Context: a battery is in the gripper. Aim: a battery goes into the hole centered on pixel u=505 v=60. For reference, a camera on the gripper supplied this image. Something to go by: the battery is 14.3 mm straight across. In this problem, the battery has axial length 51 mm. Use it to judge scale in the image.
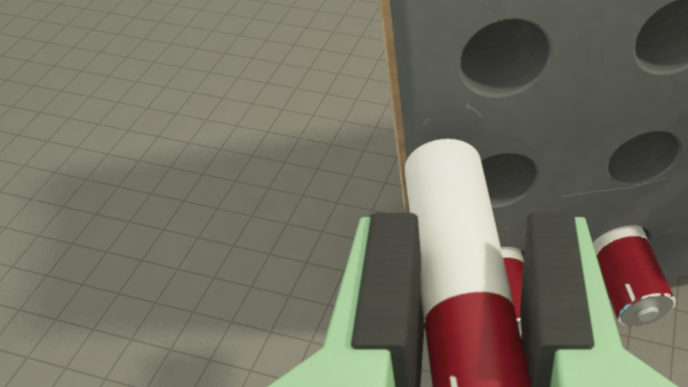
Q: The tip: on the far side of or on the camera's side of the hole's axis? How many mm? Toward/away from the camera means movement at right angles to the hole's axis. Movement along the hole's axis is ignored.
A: far side, 15.0 mm
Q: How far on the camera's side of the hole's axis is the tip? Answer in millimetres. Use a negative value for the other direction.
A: -15.0
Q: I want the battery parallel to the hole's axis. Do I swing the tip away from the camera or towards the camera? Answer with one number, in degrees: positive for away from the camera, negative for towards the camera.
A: -1
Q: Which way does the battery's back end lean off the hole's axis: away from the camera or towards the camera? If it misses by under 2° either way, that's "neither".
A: neither
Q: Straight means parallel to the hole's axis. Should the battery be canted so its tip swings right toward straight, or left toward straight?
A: Left
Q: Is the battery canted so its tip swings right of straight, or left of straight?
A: Right
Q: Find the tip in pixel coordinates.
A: [442, 165]
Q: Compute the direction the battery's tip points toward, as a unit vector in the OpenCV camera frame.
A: [-0.16, -0.75, 0.64]
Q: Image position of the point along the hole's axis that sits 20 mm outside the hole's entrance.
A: [535, 139]
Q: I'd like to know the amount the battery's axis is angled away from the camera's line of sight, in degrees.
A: 47°
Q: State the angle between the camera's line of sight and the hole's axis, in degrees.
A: 41°
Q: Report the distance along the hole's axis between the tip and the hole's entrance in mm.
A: 5.8 mm
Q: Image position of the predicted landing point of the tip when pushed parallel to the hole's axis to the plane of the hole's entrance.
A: [437, 143]
